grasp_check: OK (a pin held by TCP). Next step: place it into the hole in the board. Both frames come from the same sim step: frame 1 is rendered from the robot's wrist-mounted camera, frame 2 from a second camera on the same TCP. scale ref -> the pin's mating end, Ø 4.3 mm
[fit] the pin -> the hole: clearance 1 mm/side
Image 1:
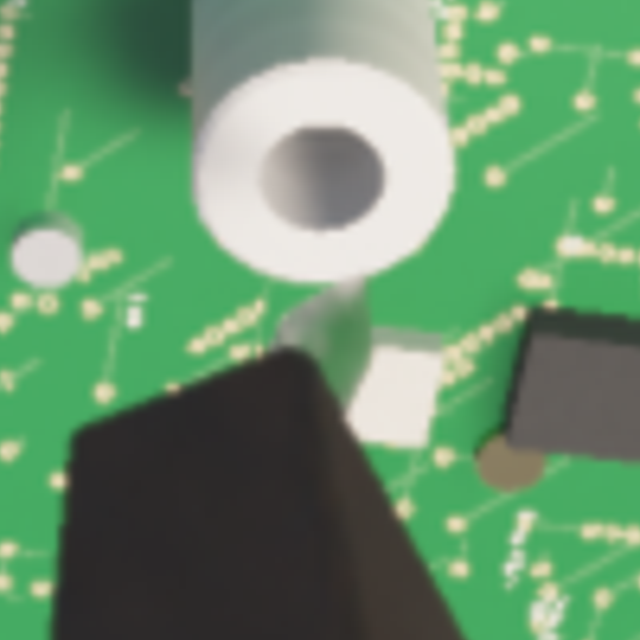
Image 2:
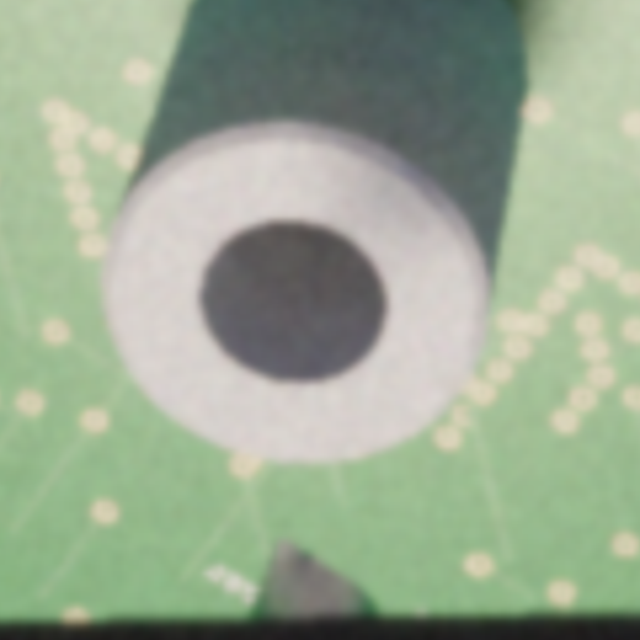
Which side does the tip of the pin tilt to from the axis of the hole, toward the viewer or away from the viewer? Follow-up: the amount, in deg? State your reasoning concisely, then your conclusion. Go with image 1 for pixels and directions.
Tip at (360, 279)
10 mm back along its center line: (303, 387)
If it were straight, that would be at (372, 430)
The difference has a component of 38.2 px toward the viewer
At about 19.49 px/mm, that's 38.2 / 19.49 = 2.0 mm
Its tail end leans asin(2.0 / 10) = 12° that way, so its tip points away from the viewer
Final answer: Away, 12°
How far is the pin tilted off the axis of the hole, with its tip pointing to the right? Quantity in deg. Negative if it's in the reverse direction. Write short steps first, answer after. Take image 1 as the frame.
Tip at (360, 279)
10 mm back along its center line: (303, 387)
If it were straight, that would be at (372, 430)
The difference has a component of 65.3 px to the left
At about 23.94 px/mm, that's 65.3 / 23.94 = 2.7 mm
Its tail end leans asin(2.7 / 10) = 16° that way, so its tip points to the right
Final answer: 16
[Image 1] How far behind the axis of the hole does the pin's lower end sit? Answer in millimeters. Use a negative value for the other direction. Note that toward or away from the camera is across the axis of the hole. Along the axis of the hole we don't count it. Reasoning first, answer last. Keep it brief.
Image 1: tip at (360, 279), hole at (322, 178)
Image 2: tip at (283, 547), hole at (293, 302)
Let g be the gap along the axis, d the offset away from image 1's camera, and s the offset to the right in image 1
s ≈ 1.4 mm
In image 1 it looks 4.5 mm out along the axis: 0.58 g + 0.81 d - 0.01 s = 4.5
In image 2 it looks 1.6 mm across the axis (right is positive): -0.99 d - 0.11 s = 1.6
Solving: g = 10.3 mm, d = -1.8 mm
Final answer: -1.8
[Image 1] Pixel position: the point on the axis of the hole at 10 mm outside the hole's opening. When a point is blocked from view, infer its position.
(330, 310)
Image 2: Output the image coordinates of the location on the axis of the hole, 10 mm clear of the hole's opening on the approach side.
(245, 487)
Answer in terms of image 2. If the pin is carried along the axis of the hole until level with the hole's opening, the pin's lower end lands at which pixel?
(329, 355)
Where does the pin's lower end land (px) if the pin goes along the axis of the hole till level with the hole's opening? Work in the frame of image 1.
(349, 145)
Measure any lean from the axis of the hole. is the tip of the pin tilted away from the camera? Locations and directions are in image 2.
yes
